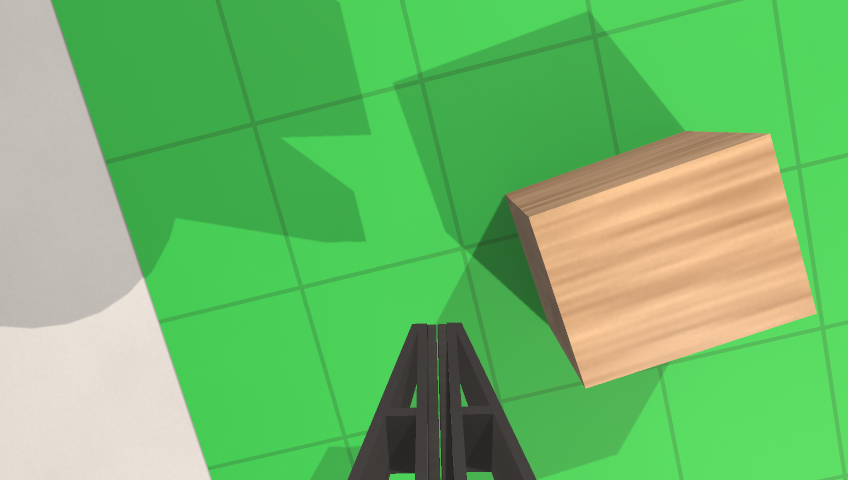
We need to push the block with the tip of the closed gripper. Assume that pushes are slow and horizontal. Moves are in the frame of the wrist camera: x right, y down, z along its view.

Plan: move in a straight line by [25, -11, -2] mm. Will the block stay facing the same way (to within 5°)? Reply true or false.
true
